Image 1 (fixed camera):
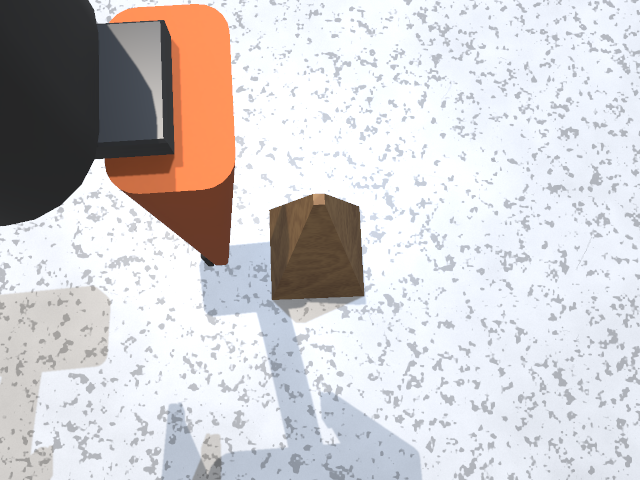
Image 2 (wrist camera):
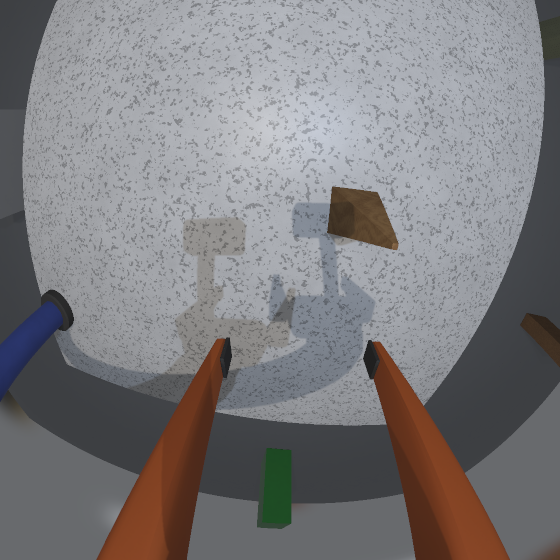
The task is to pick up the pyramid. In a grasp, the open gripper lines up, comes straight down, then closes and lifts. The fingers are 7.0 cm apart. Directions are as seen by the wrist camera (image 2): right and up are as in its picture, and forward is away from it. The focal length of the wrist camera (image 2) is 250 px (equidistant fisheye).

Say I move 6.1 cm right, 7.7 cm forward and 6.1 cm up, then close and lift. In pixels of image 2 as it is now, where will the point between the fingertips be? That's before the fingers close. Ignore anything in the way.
[364, 249]

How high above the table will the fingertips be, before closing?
10.9 cm

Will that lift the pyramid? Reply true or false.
true

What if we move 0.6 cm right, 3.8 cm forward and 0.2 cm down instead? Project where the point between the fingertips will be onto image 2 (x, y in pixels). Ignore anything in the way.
[304, 336]

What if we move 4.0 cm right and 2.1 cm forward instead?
[361, 338]

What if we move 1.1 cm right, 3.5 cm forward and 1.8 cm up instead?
[312, 307]

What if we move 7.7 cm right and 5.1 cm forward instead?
[394, 326]

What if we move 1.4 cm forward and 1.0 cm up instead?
[297, 325]

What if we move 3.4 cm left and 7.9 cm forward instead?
[251, 323]

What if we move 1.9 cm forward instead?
[297, 340]

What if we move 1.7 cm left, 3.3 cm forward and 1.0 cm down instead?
[269, 350]
